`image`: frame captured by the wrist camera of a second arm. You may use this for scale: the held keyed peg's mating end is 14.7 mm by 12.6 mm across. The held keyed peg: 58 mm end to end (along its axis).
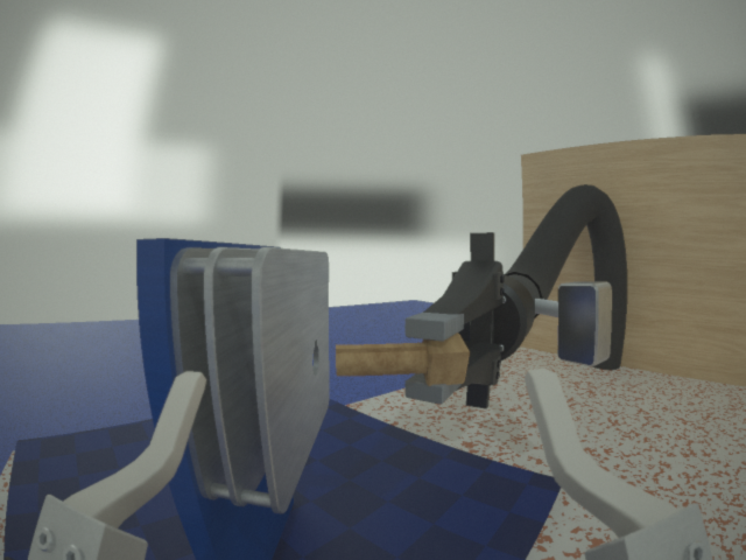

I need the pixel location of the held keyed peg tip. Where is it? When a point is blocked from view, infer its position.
(336, 362)

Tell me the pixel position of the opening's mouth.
(315, 360)

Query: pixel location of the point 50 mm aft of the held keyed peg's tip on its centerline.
(445, 358)

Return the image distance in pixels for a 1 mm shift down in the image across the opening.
2.2

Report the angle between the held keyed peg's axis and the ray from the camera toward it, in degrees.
87°

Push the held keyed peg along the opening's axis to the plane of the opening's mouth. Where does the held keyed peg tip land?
(314, 361)

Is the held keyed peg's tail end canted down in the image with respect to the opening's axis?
No

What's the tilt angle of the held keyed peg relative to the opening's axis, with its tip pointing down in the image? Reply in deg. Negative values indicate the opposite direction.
4

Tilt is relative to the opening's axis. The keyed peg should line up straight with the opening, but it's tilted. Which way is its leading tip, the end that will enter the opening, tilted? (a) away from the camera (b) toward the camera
b

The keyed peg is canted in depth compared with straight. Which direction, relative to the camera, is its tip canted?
Toward the camera

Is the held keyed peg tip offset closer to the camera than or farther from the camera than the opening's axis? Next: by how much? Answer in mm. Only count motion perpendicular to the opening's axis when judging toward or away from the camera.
Unclear from this view: probably between 8.0 mm closer and 4.0 mm farther. I'd look again from closer, or from another side.

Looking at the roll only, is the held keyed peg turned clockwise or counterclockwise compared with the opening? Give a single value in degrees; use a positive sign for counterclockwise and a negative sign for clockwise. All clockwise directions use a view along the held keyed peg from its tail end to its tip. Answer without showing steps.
17

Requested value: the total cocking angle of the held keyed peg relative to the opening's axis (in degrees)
6°
